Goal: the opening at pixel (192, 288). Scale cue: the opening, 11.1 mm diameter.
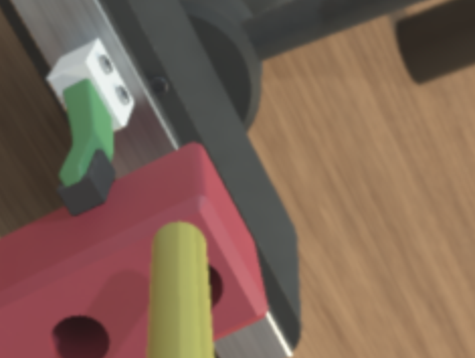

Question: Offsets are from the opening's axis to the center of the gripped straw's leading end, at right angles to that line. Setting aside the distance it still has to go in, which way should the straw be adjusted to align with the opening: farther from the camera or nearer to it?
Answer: Farther

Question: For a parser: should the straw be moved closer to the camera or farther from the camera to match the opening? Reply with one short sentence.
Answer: It should be moved farther from the camera.

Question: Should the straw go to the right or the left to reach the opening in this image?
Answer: The right
